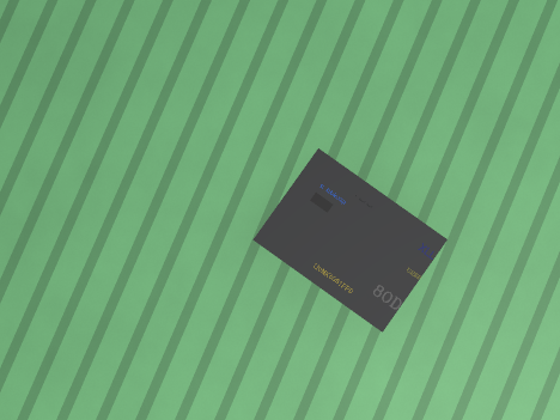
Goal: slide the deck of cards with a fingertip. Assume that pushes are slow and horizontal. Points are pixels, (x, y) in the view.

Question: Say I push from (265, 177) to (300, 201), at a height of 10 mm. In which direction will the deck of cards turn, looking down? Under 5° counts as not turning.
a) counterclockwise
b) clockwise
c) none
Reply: c
